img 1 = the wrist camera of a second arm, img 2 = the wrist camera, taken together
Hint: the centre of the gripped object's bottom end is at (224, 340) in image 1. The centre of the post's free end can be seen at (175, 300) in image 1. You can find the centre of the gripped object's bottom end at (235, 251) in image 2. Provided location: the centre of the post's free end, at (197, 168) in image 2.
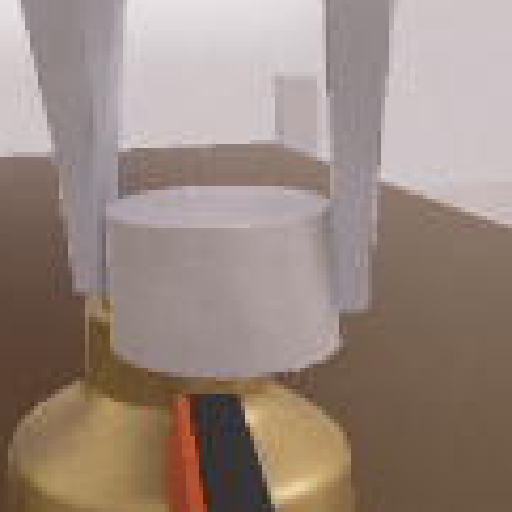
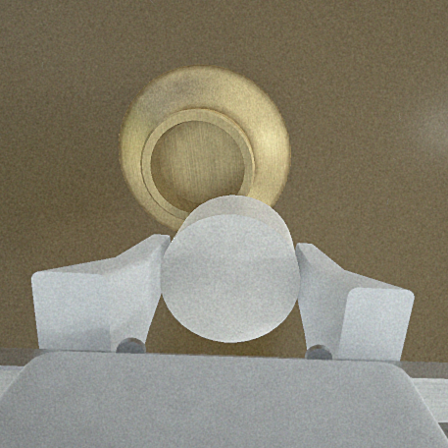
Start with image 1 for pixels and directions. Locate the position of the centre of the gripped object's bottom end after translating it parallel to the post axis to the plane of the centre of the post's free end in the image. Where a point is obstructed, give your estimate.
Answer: (224, 349)
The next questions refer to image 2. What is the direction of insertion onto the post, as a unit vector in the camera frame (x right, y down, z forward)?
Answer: [-0.06, -0.31, 0.95]
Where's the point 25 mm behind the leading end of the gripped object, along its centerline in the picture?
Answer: (230, 280)
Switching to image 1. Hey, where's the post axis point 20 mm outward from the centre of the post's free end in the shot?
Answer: (173, 210)
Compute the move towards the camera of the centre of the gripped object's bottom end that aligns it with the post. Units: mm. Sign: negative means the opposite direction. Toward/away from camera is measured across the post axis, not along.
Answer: -32.6
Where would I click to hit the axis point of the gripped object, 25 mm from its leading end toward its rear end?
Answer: (216, 211)
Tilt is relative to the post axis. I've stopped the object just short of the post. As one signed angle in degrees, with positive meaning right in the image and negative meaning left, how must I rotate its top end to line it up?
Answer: 2°
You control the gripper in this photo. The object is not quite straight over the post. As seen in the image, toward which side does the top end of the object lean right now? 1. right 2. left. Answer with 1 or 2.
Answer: 2
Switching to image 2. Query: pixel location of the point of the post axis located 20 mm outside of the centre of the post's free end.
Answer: (190, 179)
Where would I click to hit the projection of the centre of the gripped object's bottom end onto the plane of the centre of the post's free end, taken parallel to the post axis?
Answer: (235, 250)
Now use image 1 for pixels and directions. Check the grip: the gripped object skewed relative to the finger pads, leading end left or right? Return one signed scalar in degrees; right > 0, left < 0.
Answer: 2
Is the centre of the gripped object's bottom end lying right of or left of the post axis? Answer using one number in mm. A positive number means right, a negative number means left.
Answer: 10.0
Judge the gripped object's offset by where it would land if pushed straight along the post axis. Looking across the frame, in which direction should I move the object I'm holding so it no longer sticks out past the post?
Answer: To the left.
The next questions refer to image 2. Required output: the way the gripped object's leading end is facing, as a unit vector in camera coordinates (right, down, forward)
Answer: [-0.02, -0.30, 0.95]
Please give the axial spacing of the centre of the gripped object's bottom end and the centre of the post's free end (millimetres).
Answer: 1.6 mm
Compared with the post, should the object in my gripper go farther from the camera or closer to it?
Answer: It should go closer to the camera.
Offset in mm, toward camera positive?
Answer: -27.3 mm
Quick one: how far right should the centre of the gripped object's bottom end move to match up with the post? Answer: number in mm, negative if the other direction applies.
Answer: -20.4
